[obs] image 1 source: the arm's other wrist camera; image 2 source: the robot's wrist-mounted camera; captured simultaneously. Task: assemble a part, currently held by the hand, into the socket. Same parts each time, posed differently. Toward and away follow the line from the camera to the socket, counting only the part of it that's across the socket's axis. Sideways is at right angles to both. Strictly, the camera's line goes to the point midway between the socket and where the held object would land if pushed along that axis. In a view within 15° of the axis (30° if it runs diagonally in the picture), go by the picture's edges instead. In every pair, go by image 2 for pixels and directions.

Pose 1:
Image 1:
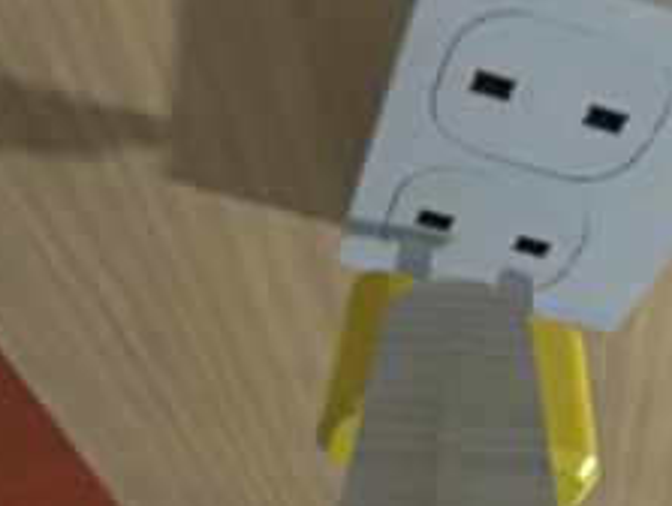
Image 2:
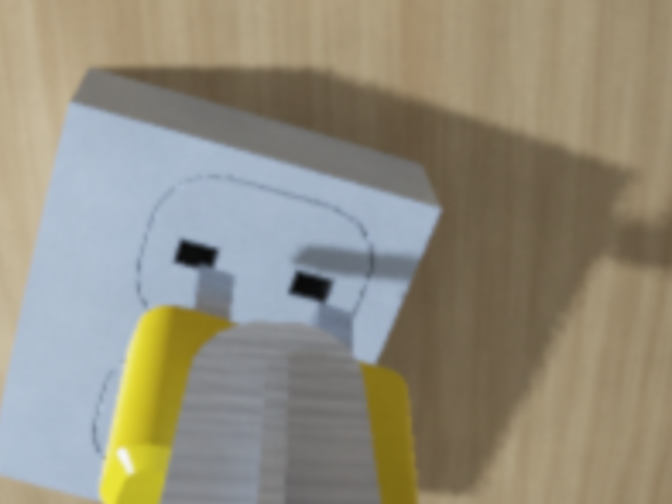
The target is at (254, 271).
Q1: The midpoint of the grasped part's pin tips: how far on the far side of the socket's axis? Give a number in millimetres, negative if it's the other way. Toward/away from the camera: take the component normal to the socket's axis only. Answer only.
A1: 0
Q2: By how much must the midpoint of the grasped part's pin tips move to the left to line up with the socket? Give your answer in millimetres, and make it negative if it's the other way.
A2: +3
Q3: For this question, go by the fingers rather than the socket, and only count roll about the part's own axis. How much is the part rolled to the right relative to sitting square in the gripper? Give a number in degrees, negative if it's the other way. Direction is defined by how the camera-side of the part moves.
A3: +19.2

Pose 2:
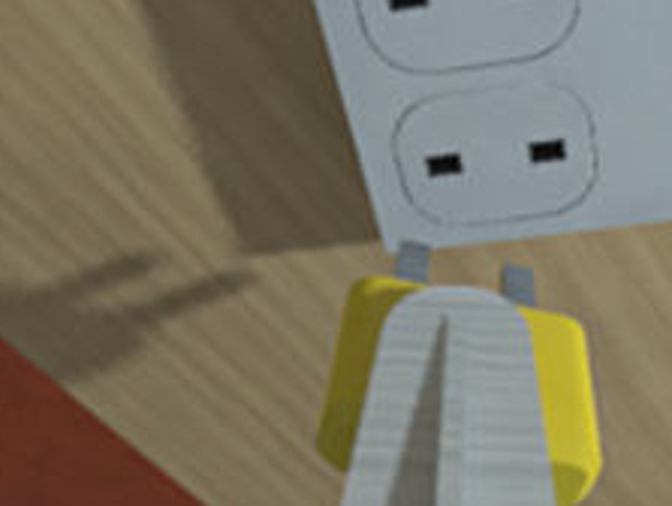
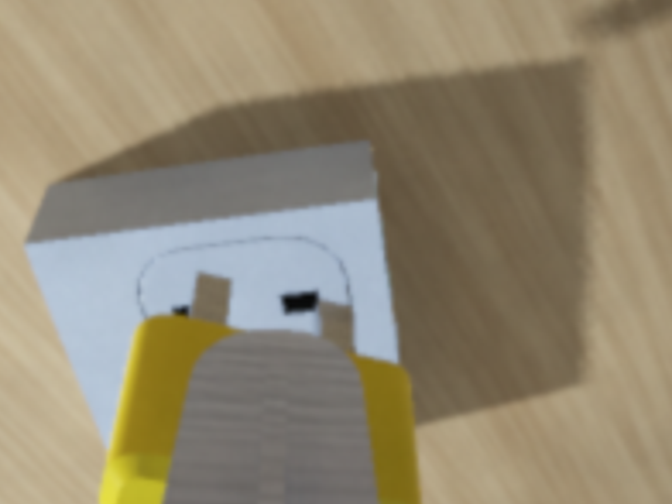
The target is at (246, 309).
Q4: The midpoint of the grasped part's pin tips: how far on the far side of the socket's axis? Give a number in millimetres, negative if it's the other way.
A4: -16
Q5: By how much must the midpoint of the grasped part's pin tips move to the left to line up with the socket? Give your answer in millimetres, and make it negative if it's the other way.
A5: +5
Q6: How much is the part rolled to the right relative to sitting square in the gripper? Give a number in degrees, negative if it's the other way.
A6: +13.0

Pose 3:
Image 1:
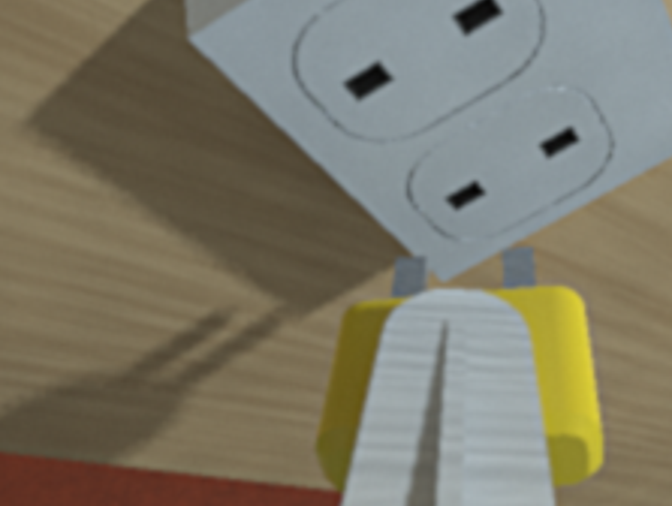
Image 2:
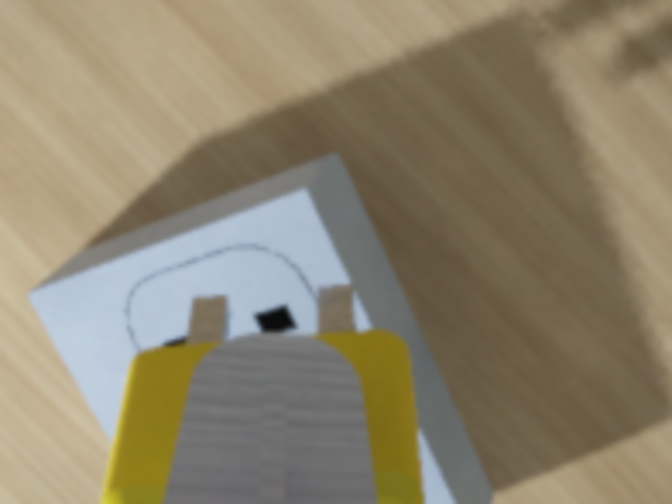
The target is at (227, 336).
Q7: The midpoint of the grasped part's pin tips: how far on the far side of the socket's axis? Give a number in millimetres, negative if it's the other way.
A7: -19
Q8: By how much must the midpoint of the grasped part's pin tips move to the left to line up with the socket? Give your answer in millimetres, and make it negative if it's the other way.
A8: +3
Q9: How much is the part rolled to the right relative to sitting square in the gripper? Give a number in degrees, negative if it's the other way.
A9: -9.6

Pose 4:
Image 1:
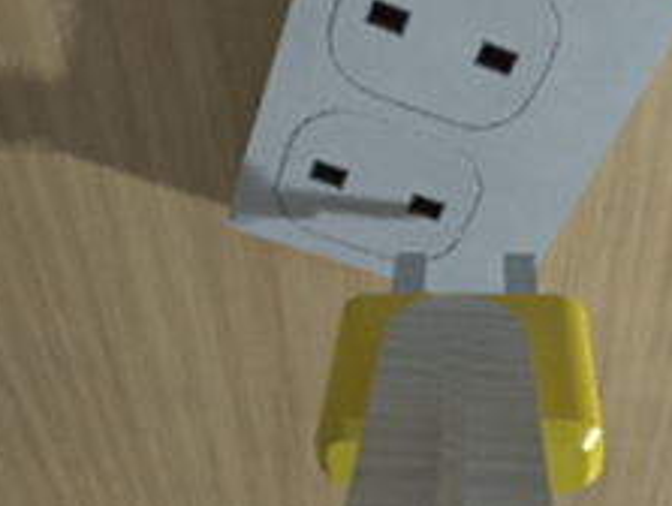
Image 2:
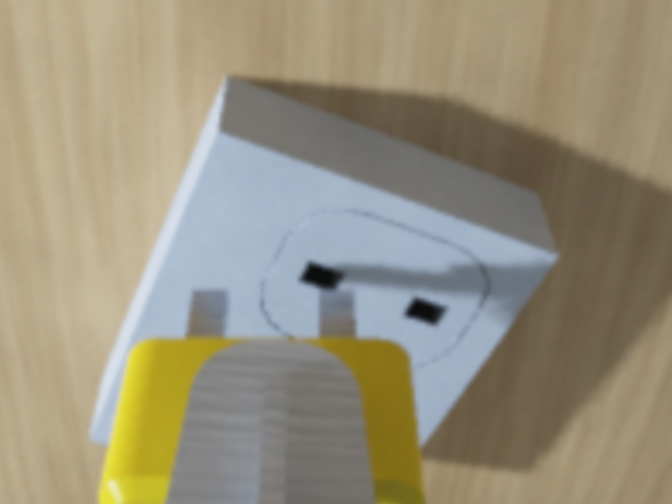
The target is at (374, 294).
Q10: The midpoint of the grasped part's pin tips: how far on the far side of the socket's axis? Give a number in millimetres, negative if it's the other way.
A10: -9
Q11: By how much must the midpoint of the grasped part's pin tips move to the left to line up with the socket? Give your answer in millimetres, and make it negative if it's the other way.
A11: -19
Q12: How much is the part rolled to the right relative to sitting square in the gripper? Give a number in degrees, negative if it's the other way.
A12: -2.9

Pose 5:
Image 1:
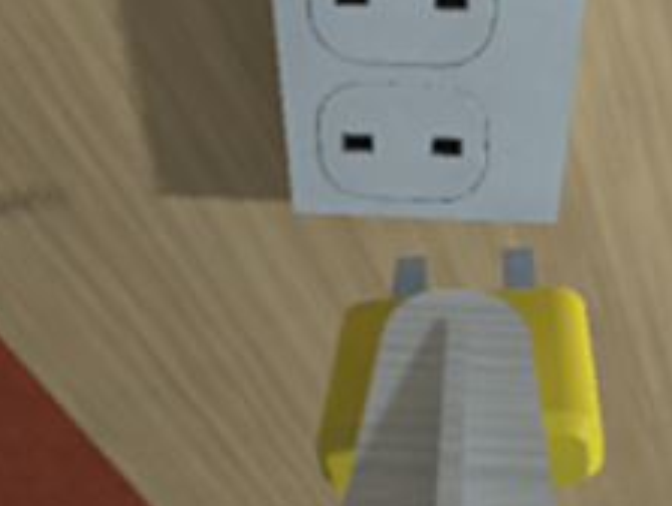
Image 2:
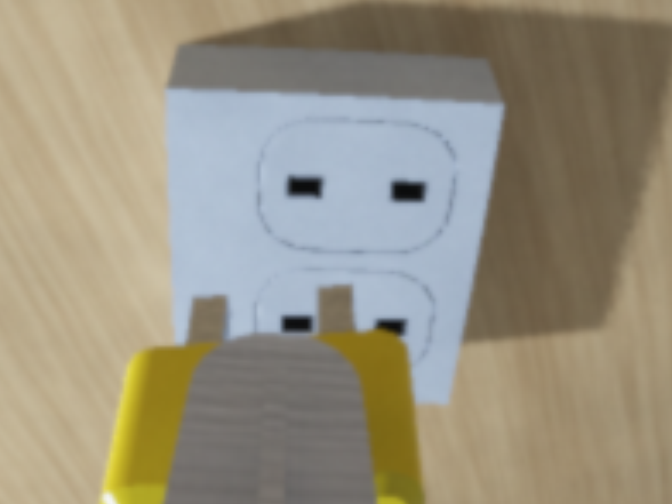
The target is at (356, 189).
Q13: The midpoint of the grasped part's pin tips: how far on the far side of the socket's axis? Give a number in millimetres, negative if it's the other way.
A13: -3
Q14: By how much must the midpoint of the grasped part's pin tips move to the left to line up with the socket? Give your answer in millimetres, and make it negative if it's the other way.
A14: -16
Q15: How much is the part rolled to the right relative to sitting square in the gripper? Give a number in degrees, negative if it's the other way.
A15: -9.5
